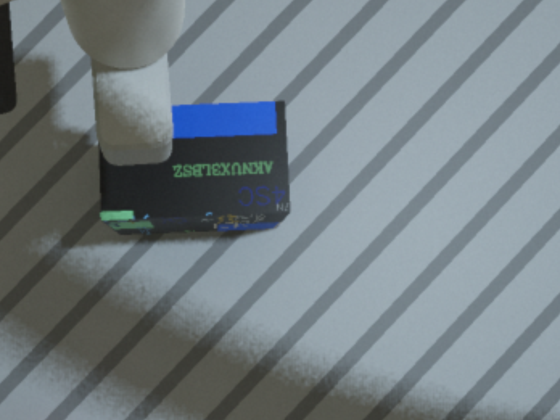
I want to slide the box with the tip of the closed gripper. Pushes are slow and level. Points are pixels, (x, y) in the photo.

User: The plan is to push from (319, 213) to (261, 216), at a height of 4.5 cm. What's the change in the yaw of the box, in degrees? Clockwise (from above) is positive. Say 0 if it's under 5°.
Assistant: 6
